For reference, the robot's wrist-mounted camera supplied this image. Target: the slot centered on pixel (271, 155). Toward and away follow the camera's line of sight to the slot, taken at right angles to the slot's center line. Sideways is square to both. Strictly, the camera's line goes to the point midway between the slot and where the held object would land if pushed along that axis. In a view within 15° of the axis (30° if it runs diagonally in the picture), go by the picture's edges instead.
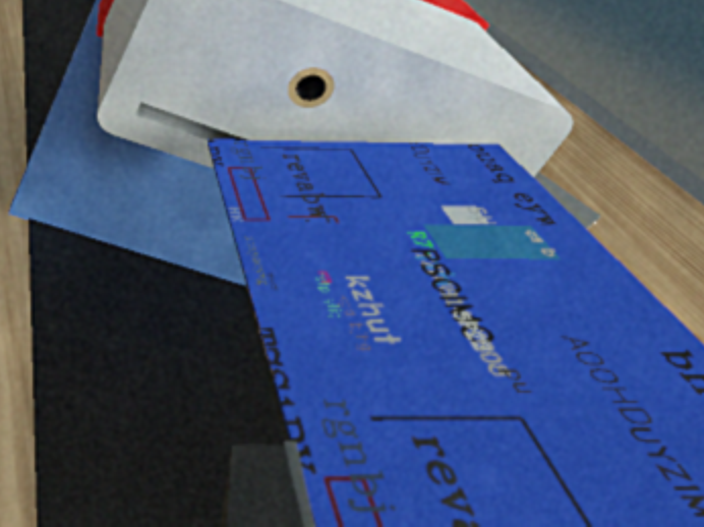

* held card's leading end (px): (354, 143)
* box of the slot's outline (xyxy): [134, 102, 400, 204]
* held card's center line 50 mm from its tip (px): (492, 354)
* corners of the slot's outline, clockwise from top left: (140, 102), (400, 192), (392, 204), (134, 115)
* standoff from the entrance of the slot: 6.2 mm
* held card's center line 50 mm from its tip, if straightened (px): (470, 377)
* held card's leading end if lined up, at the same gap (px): (276, 174)
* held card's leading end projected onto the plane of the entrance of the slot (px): (345, 124)
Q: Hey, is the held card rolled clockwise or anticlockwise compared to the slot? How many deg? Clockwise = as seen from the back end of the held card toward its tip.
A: anticlockwise, 19.8 degrees
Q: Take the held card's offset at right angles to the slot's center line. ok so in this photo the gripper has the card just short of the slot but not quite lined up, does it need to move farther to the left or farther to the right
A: farther to the left
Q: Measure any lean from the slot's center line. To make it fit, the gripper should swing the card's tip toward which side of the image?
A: Right
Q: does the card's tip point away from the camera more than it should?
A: yes
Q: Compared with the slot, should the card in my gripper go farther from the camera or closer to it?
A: It should go farther from the camera.
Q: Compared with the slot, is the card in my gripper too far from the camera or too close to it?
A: It's too close to the camera.
